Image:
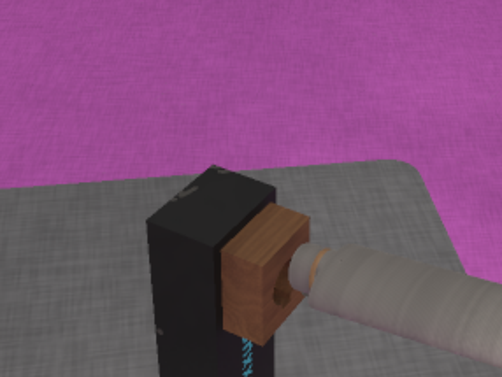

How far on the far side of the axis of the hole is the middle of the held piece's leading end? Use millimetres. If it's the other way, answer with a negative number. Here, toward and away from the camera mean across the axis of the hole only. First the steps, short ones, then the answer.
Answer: Leading end at [301, 265], hole at [286, 281]
Gap along the axis ≈ 7.7 mm
Pushed straight in, it lands at [273, 254]
Its miss has a component of 21.9 px nearer to the camera
Scale that way ≈ 1.58 px/mm
Offset = 21.9 / 1.58 = 13.9 mm
Answer: -13.9
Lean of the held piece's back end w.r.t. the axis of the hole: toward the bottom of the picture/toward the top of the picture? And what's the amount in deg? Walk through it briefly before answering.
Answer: Leading end at [301, 265]
30 mm back along its center line: [414, 299]
If it were straight, that would be at [416, 311]
The difference has a component of 10.0 px toward the top of the picture
At about 4.51 px/mm, that's 10.0 / 4.51 = 2.2 mm
Its back end leans asin(2.2 / 30) = 4° that way, so its leading end points toward the bottom of the picture
Answer: up, 4°
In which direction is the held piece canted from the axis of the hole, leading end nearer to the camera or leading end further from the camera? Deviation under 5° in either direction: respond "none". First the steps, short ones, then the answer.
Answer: If it were straight, the held piece would be seen about 68° from end-on
It's seen about 60° from end-on
Its back end leans 68 - 60 = 8° nearer to the camera, so its leading end points further from the camera
Answer: further
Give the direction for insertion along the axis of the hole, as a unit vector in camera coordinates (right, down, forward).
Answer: [-0.89, -0.30, 0.36]
